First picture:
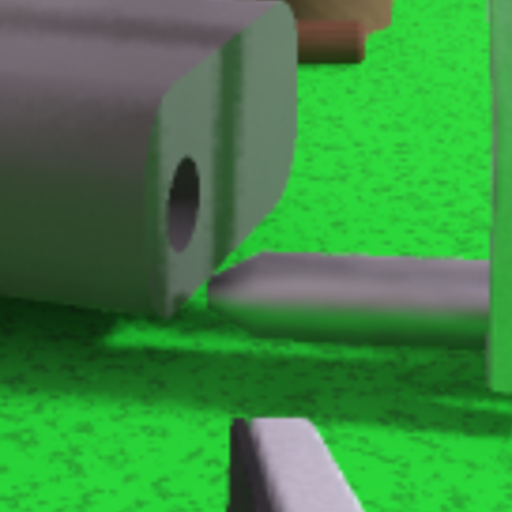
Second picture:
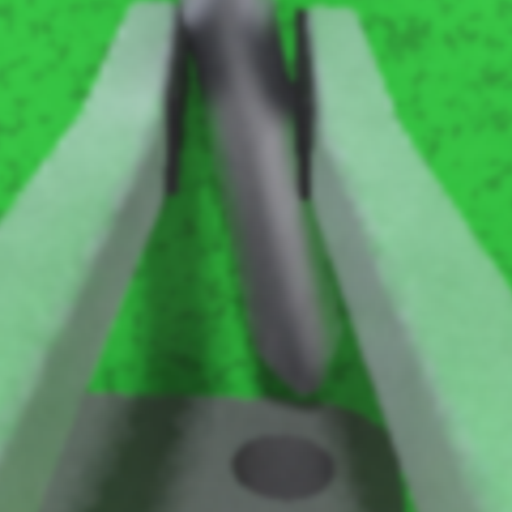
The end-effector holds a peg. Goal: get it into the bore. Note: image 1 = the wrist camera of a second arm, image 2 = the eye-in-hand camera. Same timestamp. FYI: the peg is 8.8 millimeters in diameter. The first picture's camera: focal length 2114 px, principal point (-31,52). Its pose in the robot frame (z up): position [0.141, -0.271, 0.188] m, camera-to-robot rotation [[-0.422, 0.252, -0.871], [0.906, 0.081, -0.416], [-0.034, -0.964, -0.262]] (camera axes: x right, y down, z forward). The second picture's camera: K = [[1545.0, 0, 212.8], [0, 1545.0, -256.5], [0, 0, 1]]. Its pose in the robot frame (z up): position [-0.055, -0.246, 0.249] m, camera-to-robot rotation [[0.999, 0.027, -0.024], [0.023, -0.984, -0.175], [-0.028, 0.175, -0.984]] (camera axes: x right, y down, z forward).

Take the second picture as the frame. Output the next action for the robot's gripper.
Tilt the peg's tail end 13° right, pivoting on its tip. Move the peg 2.0 mm left and 8.2 mm toward the camera. Then guide it straight in.
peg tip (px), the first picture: (208,293)
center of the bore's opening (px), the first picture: (183,204)
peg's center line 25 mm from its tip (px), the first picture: (465,304)
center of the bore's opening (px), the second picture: (283,466)
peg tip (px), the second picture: (307,384)
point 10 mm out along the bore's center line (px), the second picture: (286,369)
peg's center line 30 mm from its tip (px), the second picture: (249,104)
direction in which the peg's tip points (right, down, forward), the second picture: [0.20, 0.97, 0.17]
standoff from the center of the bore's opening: 3.4 mm
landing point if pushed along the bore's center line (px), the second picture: (306,415)
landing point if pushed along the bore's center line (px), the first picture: (176,288)
